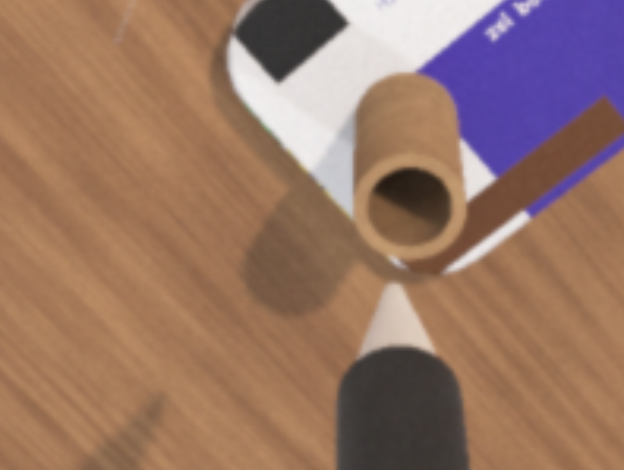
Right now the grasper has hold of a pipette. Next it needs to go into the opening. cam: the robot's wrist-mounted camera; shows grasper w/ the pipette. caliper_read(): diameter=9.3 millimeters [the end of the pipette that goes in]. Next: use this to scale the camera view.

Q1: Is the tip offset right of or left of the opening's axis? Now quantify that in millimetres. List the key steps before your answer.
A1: Tip at (393, 291), opening at (409, 207)
Gap along the axis ≈ 33.9 mm
Pushed straight in, it lands at (390, 158)
Its miss has a component of 17.8 px left
Scale that way ≈ 8.76 px/mm
Offset = 17.8 / 8.76 = 2.0 mm
Answer: 2.0 mm left
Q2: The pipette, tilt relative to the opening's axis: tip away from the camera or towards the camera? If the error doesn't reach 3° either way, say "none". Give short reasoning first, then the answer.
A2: Tip at (393, 291)
30 mm back along its center line: (401, 439)
If it were straight, that would be at (397, 449)
The difference has a component of 10.4 px towards the camera
At about 10.24 px/mm, that's 10.4 / 10.24 = 1.0 mm
Its rear end leans asin(1.0 / 30) = 2° that way, so its tip points away from the camera
Answer: none
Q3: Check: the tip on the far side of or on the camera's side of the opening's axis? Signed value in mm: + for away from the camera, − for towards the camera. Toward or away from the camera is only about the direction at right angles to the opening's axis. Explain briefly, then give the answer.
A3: Tip at (393, 291), opening at (409, 207)
Gap along the axis ≈ 33.9 mm
Pushed straight in, it lands at (390, 158)
Its miss has a component of 49.6 px towards the camera
Scale that way ≈ 8.2 px/mm
Offset = 49.6 / 8.2 = 6.0 mm
Answer: -6.0
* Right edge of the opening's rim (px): (452, 205)
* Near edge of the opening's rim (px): (408, 167)
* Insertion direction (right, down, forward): [0.00, -0.54, 0.84]
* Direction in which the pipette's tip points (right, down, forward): [-0.01, -0.51, 0.86]
